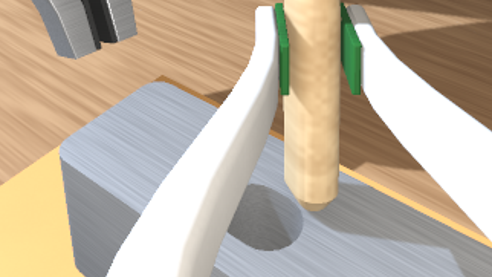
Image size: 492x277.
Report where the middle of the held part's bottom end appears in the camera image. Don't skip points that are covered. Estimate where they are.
(310, 198)

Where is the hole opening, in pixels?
(259, 215)

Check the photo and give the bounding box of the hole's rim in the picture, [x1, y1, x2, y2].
[217, 184, 303, 250]

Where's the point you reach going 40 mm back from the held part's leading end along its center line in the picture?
(311, 35)

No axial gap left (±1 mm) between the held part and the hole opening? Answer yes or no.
yes

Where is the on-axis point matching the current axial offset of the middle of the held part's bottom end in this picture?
(259, 212)

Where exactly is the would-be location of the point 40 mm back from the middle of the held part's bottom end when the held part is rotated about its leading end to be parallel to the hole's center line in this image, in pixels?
(314, 50)

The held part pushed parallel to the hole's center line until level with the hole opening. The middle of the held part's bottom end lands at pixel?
(310, 201)

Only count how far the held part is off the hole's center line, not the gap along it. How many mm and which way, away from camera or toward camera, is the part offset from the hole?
4.6 mm away from the camera.

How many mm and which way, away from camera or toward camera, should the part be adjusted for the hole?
4.6 mm toward the camera.

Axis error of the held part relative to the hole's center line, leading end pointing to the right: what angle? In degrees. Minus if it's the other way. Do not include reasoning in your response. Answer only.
0.5

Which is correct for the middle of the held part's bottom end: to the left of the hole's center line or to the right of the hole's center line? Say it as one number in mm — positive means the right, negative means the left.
11.6

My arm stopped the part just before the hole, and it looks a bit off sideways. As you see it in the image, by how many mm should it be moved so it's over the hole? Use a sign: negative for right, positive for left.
+11.6 mm

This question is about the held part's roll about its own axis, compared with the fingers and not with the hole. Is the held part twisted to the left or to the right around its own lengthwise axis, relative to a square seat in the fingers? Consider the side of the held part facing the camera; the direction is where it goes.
right

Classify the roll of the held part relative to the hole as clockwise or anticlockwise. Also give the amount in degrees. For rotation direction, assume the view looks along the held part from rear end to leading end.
clockwise, 30.7 deg

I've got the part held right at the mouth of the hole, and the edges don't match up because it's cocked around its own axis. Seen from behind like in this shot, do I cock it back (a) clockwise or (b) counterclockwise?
b

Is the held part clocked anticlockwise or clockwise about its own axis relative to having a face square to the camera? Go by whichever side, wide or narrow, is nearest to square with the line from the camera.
anticlockwise

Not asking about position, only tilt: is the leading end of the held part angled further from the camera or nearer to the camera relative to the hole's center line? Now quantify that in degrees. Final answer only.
nearer, 9.6 deg

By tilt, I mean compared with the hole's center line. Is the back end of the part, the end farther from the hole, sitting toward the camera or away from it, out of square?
Away from it
